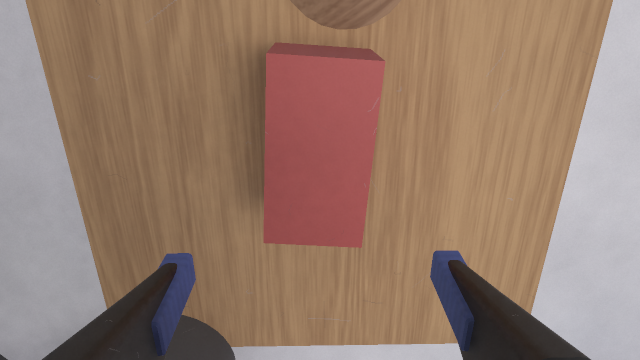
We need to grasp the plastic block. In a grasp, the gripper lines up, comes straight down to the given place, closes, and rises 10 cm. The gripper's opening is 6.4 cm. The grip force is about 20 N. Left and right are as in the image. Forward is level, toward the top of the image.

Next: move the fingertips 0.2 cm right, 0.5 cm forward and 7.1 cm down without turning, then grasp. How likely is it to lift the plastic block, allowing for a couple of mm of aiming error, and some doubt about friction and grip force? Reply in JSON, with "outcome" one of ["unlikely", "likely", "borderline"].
{"outcome": "borderline"}

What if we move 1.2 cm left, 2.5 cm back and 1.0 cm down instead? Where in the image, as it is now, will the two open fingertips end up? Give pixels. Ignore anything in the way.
(175, 314) and (378, 311)

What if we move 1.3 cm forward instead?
(188, 223) and (436, 221)

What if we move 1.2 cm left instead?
(148, 267) and (385, 264)

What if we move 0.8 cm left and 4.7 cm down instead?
(206, 191) and (377, 190)
